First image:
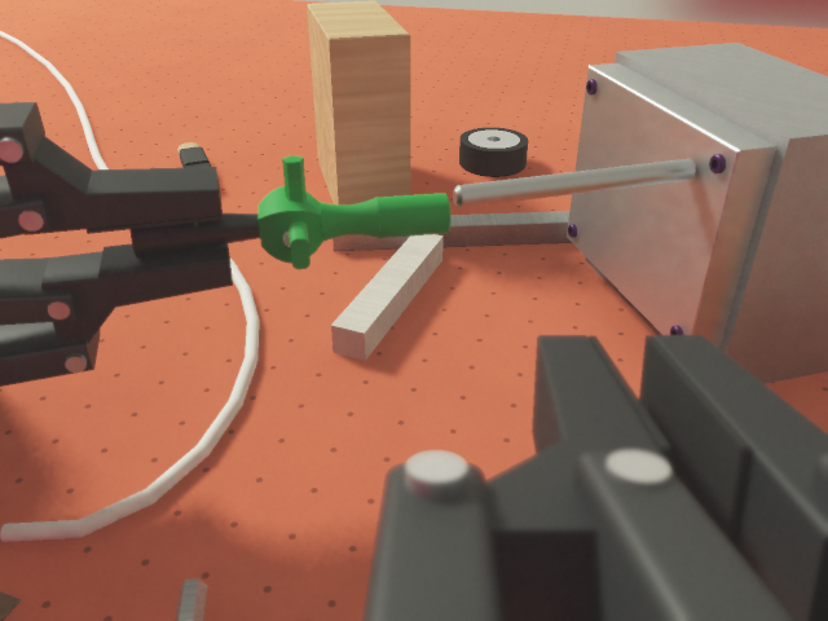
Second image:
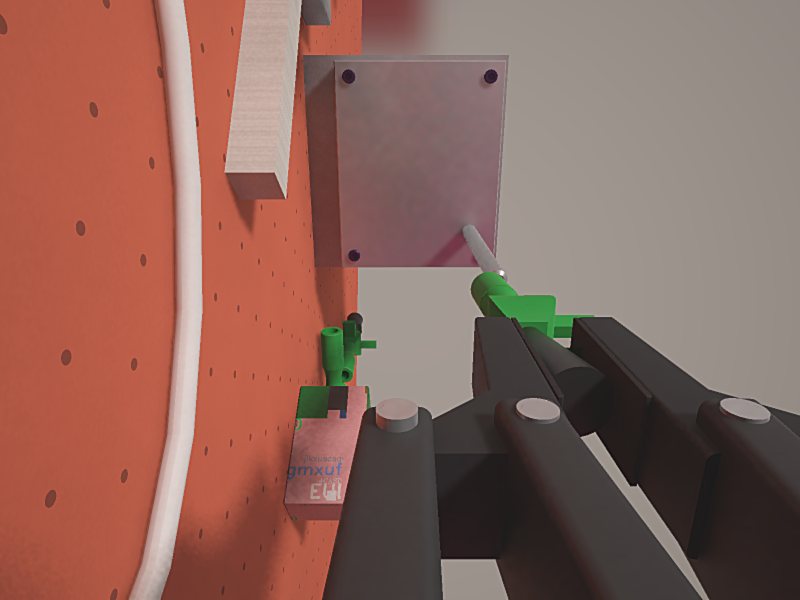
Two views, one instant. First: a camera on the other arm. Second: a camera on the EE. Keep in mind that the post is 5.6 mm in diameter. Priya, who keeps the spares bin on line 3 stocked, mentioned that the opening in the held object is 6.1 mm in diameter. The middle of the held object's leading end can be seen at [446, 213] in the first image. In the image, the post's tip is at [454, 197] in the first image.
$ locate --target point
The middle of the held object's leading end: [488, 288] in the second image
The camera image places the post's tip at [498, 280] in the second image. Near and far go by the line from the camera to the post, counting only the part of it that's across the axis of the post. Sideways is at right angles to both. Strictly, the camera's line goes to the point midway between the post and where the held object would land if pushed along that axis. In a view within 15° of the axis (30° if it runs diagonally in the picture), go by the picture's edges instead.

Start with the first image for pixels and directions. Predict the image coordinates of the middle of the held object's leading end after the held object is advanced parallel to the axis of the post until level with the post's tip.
[456, 212]

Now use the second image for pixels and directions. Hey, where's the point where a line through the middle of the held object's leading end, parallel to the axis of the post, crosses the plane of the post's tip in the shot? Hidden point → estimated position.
[486, 286]

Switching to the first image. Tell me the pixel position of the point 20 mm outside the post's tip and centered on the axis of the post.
[375, 206]

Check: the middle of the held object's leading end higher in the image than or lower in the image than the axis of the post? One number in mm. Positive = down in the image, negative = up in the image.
4

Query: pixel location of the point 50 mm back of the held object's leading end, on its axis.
[239, 227]

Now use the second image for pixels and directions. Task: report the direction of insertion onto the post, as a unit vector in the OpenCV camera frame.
[0.00, -0.34, 0.94]

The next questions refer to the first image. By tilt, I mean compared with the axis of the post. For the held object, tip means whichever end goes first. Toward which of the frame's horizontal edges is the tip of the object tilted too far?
Toward the bottom edge

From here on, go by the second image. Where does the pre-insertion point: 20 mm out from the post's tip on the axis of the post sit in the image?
[512, 304]

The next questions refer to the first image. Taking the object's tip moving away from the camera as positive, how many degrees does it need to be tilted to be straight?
5°

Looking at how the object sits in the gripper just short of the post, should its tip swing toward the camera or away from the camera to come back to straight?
Its tip should swing 5° away from the camera.

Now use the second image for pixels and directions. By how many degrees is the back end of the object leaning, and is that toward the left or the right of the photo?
3°, toward the right.

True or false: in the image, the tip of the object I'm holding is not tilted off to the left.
False
